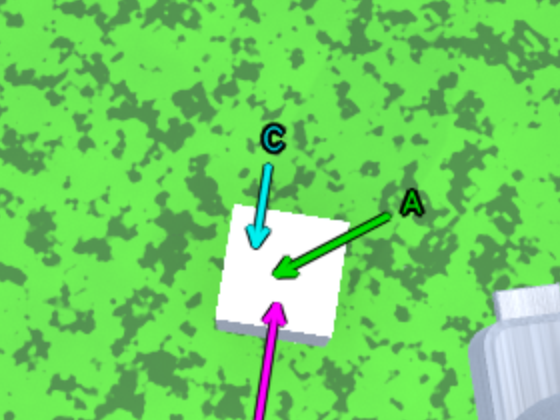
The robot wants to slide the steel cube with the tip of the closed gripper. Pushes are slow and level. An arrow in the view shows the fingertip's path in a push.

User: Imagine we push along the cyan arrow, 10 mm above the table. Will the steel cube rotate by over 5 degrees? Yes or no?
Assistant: Yes
